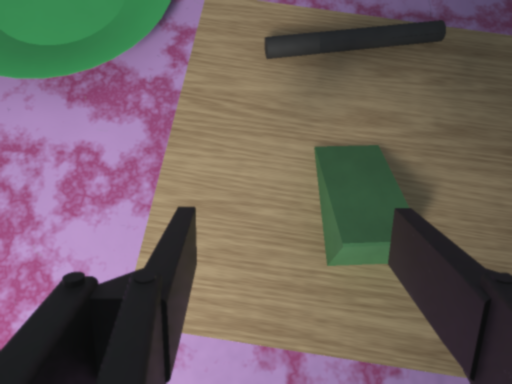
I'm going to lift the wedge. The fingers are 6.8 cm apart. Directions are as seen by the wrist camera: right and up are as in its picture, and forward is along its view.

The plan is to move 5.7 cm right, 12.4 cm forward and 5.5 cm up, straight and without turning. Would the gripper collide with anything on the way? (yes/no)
no
